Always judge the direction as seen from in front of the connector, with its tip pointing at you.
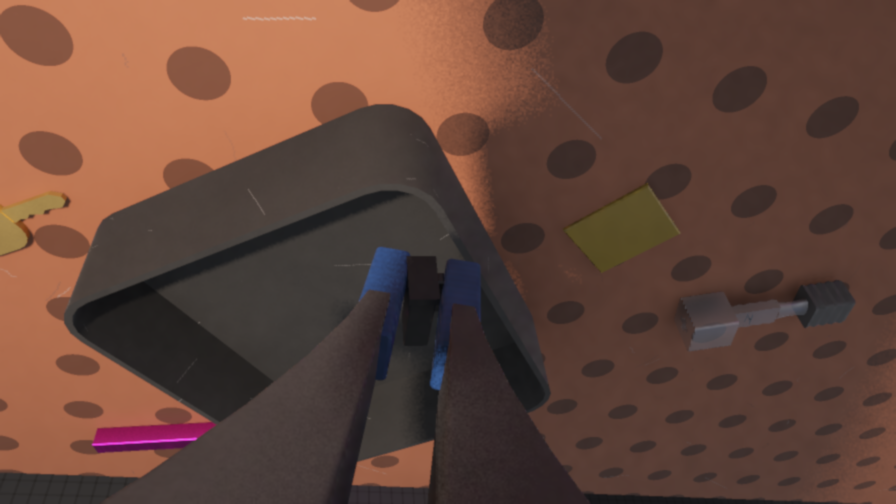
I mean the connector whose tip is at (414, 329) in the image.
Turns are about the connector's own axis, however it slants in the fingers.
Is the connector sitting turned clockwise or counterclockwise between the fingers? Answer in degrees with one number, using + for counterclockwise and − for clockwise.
-12

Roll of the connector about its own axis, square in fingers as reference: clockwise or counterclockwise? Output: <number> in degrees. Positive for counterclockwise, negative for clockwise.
-12
